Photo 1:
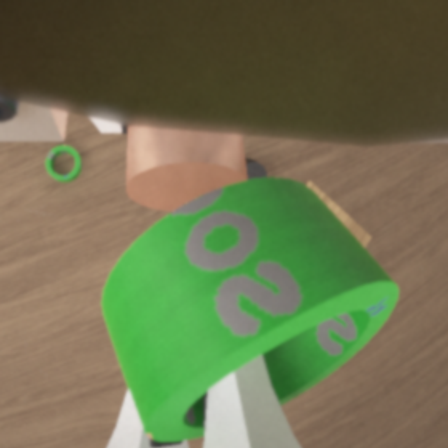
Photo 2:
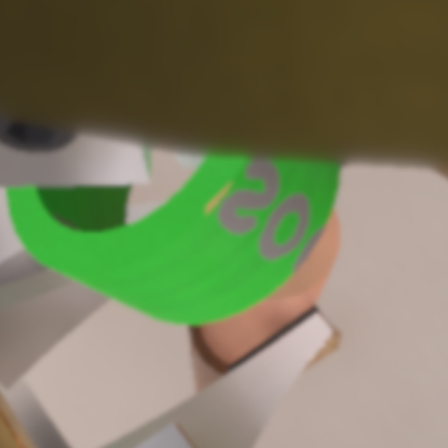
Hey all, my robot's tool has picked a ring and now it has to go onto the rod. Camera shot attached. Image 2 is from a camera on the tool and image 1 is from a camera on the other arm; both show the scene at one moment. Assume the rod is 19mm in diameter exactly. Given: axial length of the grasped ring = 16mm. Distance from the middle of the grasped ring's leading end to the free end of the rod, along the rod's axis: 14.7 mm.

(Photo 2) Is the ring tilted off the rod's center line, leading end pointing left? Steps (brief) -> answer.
Leading end at [210, 188]
10 mm back along its center line: [158, 147]
If it were straight, that would be at [210, 142]
The difference has a component of 52.3 px left
At about 10.05 px/mm, that's 52.3 / 10.05 = 5.2 mm
Its rear end leans asin(5.2 / 10) = 31° that way, so its leading end points right
=> no
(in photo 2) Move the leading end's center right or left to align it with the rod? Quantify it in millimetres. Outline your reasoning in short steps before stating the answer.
Leading end at [210, 188], rod at [268, 230]
Gap along the axis ≈ 14.7 mm
Pushed straight on, it lands at [210, 239]
Its miss has a component of 57.2 px left
Scale that way ≈ 7.72 px/mm
Offset = 57.2 / 7.72 = 7.4 mm
=> right, 7.4 mm
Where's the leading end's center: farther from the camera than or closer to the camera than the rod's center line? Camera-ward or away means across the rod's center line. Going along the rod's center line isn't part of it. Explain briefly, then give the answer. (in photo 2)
Photo 2: leading end at [210, 188], rod at [268, 230]
Photo 1: leading end at [220, 273], rod at [187, 190]
Let g be the gap along the axis, d the offset away from photo 2's camera, and s the offset to the right in photo 2
s ≈ -7.4 mm
In photo 2 it looks 3.4 mm out along the axis: 0.4 g + 0.91 d + 0.09 s = 3.4
In photo 1 it looks 10.9 mm out along the axis: 0.92 g + 0.29 d + 0.27 s = 10.9
Solving: g = 14.6 mm, d = -2.0 mm
=> closer
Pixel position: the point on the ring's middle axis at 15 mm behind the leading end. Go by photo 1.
[278, 371]
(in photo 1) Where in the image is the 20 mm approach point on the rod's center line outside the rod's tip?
[190, 320]
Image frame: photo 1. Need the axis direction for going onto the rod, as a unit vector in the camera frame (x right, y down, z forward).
[0.00, -0.88, 0.48]
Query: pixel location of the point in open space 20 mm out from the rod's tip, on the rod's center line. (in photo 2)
[282, 155]
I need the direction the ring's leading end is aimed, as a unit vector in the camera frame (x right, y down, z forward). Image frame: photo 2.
[0.50, 0.41, 0.76]
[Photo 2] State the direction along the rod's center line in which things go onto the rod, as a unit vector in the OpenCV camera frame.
[-0.02, 0.44, 0.90]
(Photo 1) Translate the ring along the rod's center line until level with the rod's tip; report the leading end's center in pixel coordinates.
[214, 170]
